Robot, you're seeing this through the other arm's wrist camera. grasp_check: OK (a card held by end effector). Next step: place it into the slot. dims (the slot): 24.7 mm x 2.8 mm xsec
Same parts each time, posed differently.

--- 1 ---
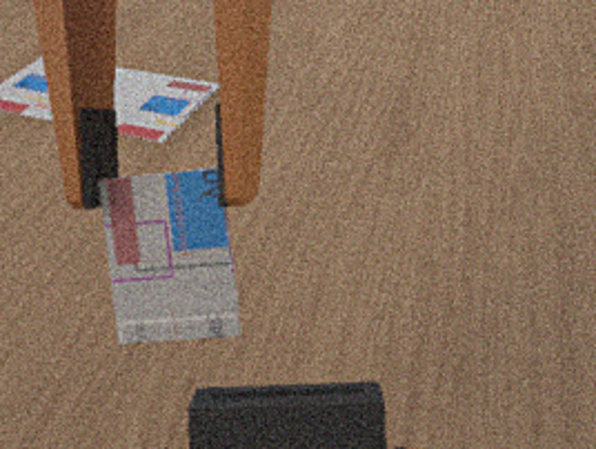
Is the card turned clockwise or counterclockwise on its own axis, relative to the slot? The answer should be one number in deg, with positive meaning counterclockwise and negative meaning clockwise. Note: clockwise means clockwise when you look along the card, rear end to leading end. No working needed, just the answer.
-8
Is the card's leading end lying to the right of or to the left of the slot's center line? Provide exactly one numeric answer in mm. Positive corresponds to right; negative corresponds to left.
-18.2
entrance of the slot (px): [286, 393]

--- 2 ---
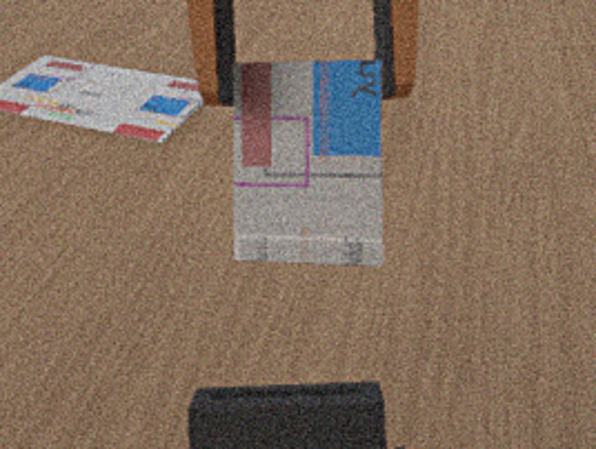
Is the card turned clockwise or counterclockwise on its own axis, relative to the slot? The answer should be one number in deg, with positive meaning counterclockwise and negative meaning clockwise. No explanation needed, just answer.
-13
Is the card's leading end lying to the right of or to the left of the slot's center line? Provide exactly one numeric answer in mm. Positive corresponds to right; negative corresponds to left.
4.1
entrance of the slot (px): [286, 393]

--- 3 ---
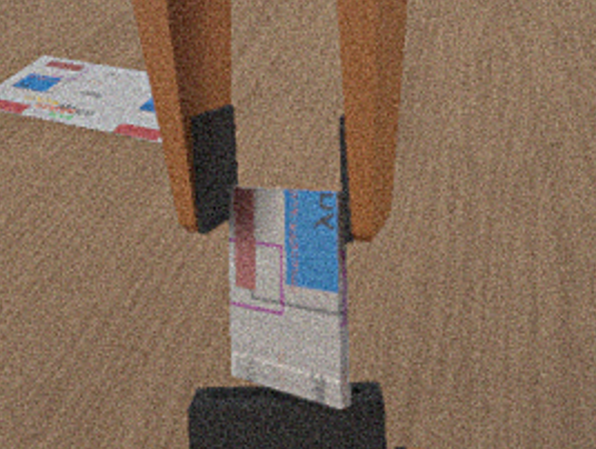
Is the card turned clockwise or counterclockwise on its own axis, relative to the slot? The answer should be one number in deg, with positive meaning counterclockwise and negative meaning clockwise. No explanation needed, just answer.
-42
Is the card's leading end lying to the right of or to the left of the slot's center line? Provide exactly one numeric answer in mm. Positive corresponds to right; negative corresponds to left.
0.1
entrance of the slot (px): [286, 393]

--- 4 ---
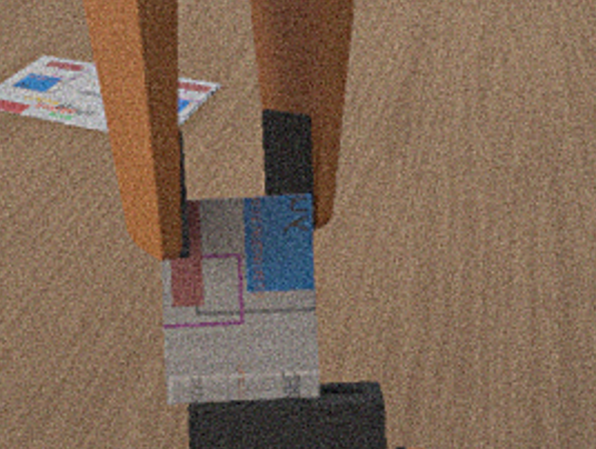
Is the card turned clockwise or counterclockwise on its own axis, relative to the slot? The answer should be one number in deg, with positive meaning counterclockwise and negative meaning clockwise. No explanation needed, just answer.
2
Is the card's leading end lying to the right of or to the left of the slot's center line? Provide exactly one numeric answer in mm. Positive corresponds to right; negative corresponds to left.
-6.9
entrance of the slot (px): [286, 393]

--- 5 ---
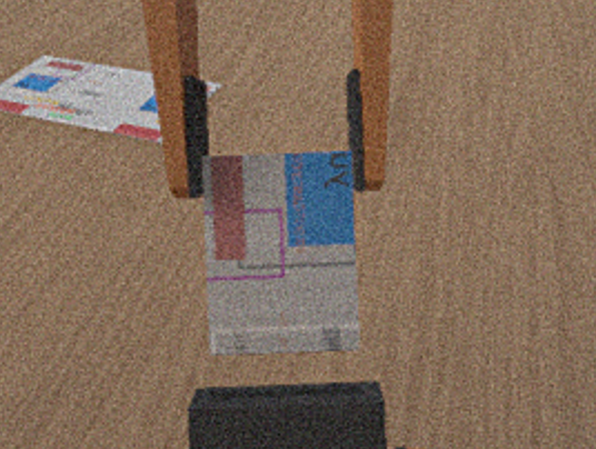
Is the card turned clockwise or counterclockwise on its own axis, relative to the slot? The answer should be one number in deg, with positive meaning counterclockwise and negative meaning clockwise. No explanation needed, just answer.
0
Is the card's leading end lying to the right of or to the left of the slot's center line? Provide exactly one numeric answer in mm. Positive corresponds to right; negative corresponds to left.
0.0
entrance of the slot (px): [286, 393]

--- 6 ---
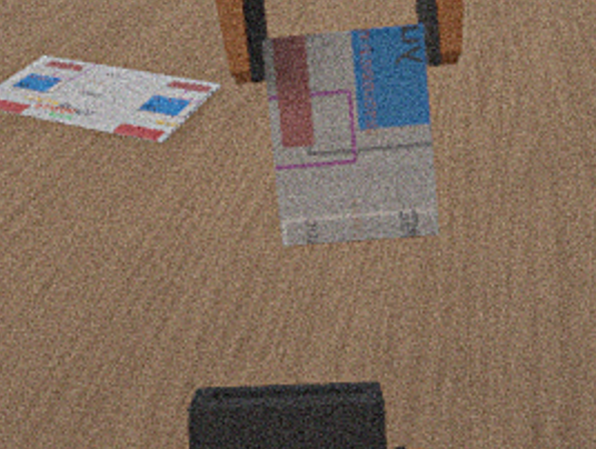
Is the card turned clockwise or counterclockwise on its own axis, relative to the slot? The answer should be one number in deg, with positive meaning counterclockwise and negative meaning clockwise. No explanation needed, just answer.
-3
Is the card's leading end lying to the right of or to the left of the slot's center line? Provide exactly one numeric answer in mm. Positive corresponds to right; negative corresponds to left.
12.6
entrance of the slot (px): [286, 393]

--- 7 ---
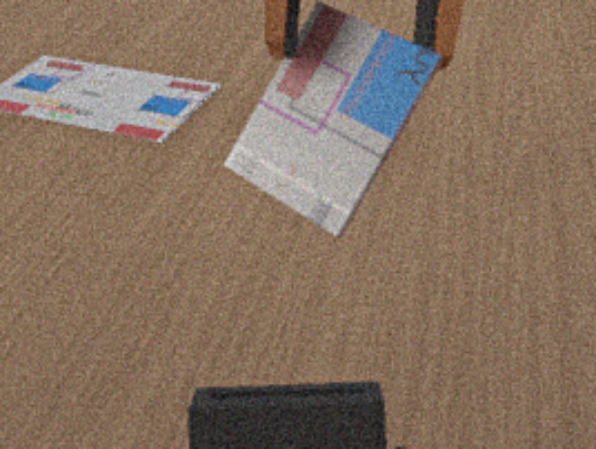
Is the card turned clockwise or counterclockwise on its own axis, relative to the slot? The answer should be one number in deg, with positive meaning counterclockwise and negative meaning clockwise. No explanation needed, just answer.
-27
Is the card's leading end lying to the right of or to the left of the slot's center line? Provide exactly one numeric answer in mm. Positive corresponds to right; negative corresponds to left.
0.2
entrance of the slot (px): [286, 393]
